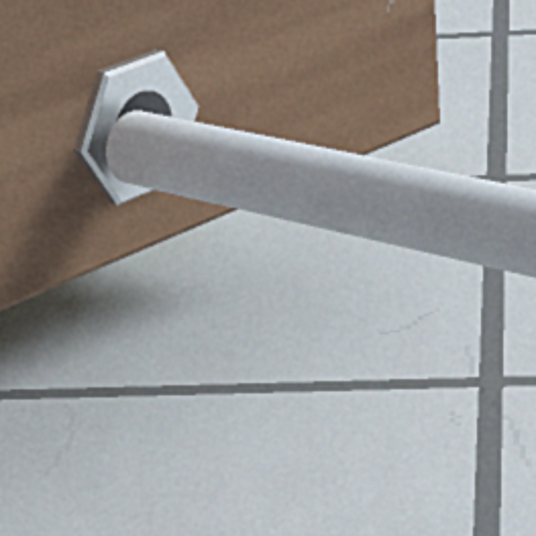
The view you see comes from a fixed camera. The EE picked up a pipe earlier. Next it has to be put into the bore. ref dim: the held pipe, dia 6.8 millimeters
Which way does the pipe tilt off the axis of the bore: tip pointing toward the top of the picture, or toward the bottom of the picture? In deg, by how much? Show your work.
Tip at (134, 147)
30 mm back along its center line: (364, 197)
If it were straight, that would be at (368, 213)
The difference has a component of 14.9 px toward the top of the picture
At about 11.8 px/mm, that's 14.9 / 11.8 = 1.3 mm
Its rear end leans asin(1.3 / 30) = 2° that way, so its tip points toward the bottom of the picture
=> Down, 2°

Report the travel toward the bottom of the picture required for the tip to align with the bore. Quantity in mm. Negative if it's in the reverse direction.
-1.9

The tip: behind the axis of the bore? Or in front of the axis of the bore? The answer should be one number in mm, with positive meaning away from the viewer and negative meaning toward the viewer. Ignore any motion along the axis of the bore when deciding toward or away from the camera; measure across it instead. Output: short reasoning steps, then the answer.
Tip at (134, 147), bore at (143, 129)
Gap along the axis ≈ 2.2 mm
Pushed straight in, it lands at (118, 143)
Its miss has a component of 20.6 px toward the viewer
Scale that way ≈ 7.64 px/mm
Offset = 20.6 / 7.64 = 2.7 mm
=> -2.7

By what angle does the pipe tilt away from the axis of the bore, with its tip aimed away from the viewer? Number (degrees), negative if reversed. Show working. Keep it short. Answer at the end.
If it were straight, the pipe would be seen about 44° from end-on
It's seen about 42° from end-on
Its rear end leans 44 - 42 = 2° toward the viewer, so its tip points away from the viewer
=> 2
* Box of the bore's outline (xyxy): [114, 90, 172, 168]
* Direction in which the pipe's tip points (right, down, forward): [-0.66, -0.22, 0.72]
